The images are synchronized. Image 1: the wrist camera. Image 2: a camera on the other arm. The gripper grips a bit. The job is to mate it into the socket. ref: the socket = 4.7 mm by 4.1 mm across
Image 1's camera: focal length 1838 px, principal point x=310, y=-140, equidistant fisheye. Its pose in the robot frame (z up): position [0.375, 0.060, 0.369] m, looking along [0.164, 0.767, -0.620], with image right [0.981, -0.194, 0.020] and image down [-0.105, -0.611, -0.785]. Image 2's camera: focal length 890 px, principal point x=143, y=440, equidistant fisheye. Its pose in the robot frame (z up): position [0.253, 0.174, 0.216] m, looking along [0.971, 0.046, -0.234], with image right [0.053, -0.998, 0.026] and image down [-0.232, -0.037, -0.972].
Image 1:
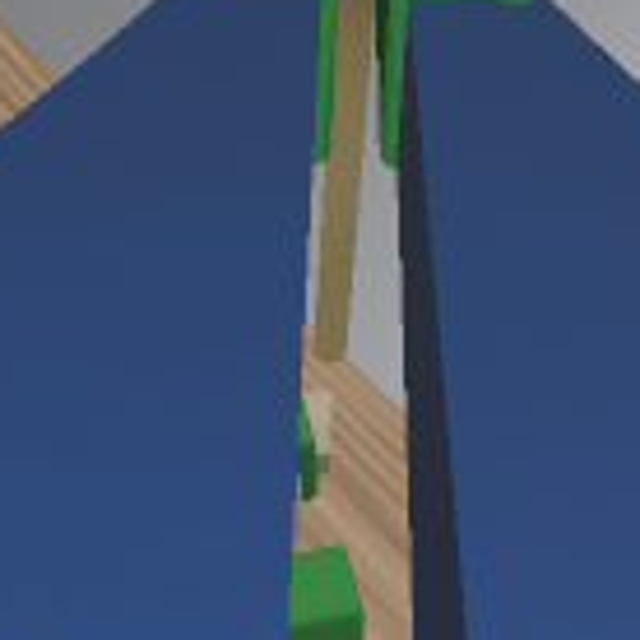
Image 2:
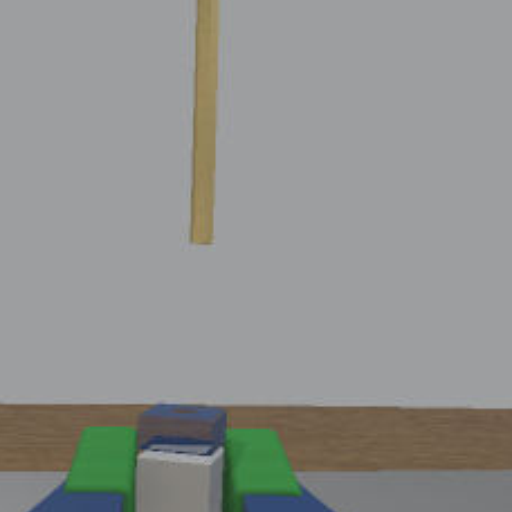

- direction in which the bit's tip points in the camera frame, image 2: [-0.03, 0.98, 0.22]
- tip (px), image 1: x=329, y=351
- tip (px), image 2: x=201, y=244
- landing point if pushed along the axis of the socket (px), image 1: x=319, y=488
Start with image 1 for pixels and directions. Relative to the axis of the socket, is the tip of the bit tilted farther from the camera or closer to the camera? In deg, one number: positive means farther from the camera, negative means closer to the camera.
0
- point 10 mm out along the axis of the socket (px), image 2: x=186, y=349
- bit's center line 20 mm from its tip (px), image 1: x=338, y=228
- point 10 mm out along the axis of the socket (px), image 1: x=253, y=436
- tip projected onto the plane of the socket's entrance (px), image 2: x=195, y=403
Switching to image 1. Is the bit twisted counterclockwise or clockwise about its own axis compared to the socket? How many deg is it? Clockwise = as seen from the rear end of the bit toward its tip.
Unclear from this view: probably between 17° clockwise and 15° counterclockwise. A closer look or another angle would help.
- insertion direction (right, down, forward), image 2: [-0.03, 0.98, 0.22]
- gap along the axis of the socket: 27.0 mm
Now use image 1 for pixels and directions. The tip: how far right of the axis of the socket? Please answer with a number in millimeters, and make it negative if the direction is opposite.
+7.7
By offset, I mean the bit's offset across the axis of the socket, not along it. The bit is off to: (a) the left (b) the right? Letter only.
b
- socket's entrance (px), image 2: x=183, y=411
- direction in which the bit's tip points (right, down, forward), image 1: [-0.04, 0.79, 0.62]
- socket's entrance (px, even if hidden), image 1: x=252, y=483
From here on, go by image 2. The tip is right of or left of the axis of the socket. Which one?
right
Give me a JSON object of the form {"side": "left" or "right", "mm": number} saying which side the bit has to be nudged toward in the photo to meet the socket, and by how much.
{"side": "left", "mm": 1.9}
